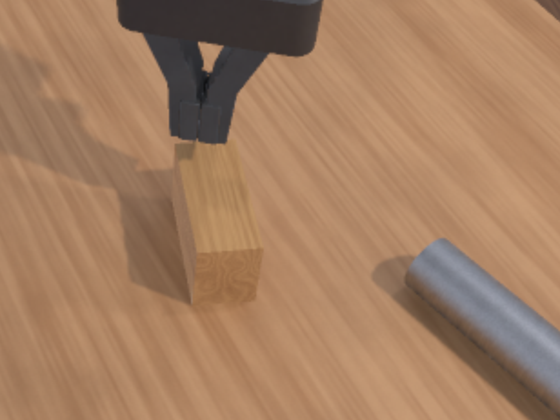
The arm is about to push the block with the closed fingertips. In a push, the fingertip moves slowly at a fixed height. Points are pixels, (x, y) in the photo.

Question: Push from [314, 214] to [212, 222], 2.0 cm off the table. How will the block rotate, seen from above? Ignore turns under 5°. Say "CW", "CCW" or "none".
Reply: CW
